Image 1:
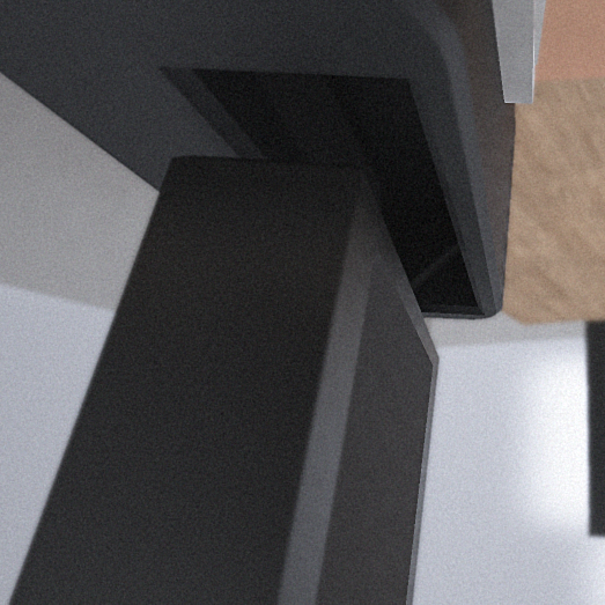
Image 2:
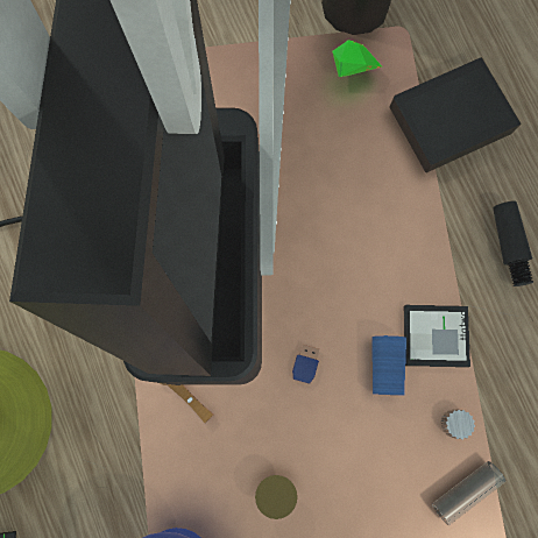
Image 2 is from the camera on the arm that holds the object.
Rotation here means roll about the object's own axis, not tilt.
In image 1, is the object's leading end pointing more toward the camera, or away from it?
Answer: away
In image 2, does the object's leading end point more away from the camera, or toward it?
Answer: away
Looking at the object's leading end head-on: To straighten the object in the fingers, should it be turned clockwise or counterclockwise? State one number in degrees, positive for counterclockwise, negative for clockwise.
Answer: 0
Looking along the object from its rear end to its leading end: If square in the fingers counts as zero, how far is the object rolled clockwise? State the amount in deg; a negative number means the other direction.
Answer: 0
